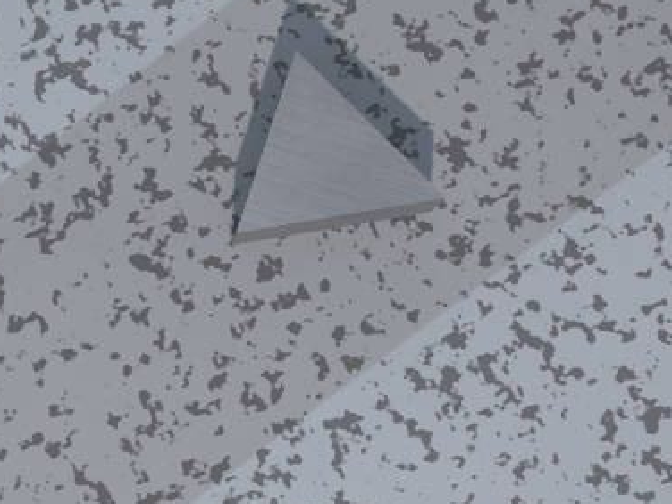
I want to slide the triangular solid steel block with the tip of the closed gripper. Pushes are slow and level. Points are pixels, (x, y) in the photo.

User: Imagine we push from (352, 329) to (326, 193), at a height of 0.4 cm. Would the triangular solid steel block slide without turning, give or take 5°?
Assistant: Yes
